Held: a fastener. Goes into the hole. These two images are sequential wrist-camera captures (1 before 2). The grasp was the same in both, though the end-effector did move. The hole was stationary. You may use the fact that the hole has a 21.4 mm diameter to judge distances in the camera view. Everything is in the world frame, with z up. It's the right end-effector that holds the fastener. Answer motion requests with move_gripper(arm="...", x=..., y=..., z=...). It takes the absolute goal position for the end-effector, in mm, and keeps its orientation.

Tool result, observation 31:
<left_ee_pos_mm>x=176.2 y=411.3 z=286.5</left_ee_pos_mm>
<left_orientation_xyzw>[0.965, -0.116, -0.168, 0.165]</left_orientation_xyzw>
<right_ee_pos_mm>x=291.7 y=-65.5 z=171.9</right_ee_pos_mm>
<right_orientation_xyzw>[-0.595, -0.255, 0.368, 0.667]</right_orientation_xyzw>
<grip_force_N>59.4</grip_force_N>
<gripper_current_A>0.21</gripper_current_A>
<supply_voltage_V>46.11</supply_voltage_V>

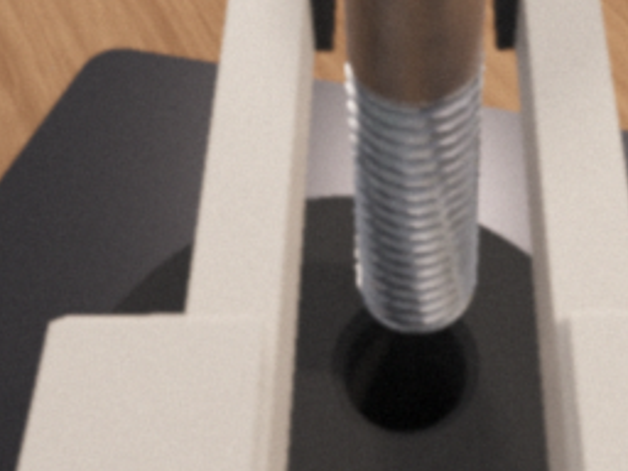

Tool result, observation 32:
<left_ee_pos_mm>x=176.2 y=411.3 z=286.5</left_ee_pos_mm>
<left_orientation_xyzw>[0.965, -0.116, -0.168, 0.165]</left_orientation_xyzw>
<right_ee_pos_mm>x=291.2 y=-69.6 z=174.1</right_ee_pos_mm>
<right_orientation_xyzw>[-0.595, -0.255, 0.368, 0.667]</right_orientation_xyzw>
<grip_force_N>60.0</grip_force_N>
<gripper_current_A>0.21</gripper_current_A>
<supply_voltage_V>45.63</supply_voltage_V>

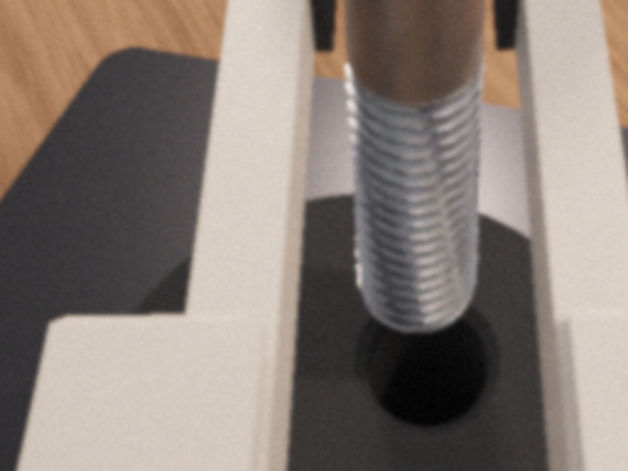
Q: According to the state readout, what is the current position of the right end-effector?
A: x=291.2 y=-69.6 z=174.1

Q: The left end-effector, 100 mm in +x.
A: move_gripper(arm="left", x=276.2, y=411.3, z=286.5)
